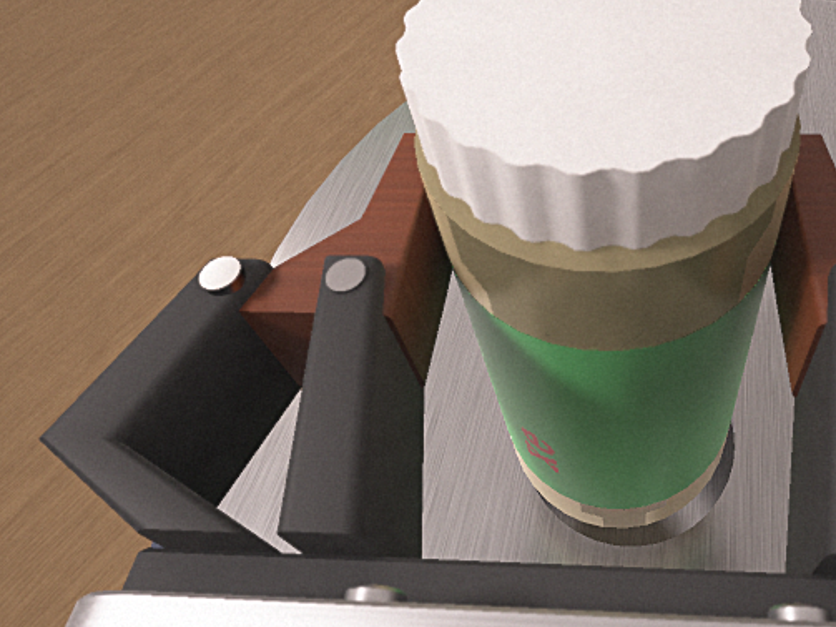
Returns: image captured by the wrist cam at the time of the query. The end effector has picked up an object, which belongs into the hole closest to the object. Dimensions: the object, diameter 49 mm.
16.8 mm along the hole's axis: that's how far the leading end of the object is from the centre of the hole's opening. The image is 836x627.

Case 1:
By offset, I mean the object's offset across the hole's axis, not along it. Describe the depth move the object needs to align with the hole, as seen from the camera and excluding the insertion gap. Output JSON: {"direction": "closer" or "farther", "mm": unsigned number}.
{"direction": "farther", "mm": 3}

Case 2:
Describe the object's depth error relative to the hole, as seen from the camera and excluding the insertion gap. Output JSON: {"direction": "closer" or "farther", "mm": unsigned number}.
{"direction": "closer", "mm": 3}

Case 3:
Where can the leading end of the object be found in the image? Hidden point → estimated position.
[618, 413]

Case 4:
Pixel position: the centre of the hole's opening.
[628, 428]

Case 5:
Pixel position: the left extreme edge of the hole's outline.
[523, 431]

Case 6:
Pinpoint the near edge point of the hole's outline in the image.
[633, 546]

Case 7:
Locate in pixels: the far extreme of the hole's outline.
[624, 332]

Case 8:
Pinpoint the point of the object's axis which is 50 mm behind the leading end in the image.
[613, 298]

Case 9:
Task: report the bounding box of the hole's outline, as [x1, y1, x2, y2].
[523, 332, 734, 546]

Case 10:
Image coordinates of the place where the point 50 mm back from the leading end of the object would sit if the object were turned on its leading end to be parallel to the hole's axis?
[612, 298]

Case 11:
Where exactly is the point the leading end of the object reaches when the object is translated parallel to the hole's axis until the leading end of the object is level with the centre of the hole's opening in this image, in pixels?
[619, 441]
